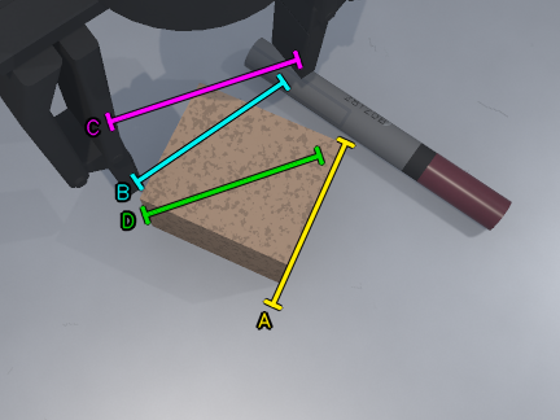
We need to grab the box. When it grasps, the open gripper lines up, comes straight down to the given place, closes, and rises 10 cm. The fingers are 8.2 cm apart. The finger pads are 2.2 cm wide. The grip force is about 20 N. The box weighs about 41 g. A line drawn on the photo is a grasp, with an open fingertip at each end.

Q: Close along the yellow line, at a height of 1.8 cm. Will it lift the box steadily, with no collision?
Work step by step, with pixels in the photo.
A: Open fingertips: (272, 304) and (345, 142)
Way in: clear.
The fingers overlap it by 2.5 cm from their tips.
Width at the pads: 5.6 cm
Once gripped, the pads press on it head-on.
Weight: about 41 g
Center of mass: (242, 187), 3.1 cm horizontally from the middle of where it's gripped
The pads can hold that.
Answer: Yes
